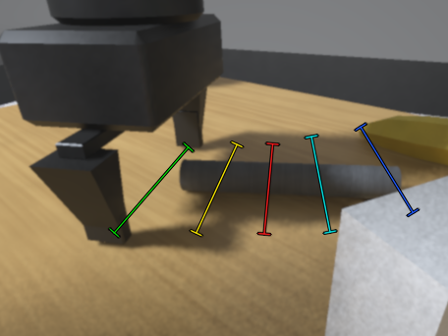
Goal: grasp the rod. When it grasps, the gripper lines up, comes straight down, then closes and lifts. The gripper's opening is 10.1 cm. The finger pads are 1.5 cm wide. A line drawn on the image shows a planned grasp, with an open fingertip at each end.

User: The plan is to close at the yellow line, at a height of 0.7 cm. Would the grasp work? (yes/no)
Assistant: yes
